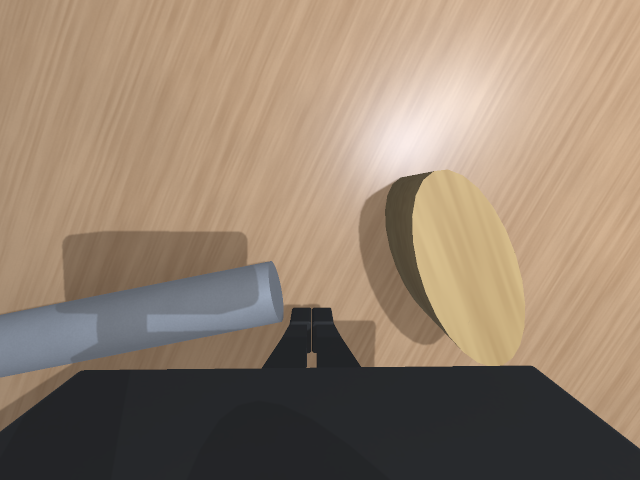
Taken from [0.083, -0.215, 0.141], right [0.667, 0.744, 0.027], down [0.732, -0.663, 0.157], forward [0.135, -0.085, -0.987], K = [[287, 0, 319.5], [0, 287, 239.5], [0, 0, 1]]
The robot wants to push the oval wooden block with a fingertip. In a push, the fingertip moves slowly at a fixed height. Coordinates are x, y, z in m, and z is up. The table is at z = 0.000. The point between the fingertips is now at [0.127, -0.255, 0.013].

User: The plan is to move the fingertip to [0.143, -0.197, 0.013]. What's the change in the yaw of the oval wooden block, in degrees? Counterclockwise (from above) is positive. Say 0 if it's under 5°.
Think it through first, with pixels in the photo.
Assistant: The push goes from [311, 321] to [427, 264].
In the photo, it goes mostly right.
The center of mass is at [446, 261]. Projected to the push's height, it's at [439, 258].
The push's line passes through the center of mass.
Pushing right, through the center of mass, slides it with almost no turn.
Answer: 0

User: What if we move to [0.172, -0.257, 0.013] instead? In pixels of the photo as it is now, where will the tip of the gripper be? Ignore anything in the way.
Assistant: [370, 386]
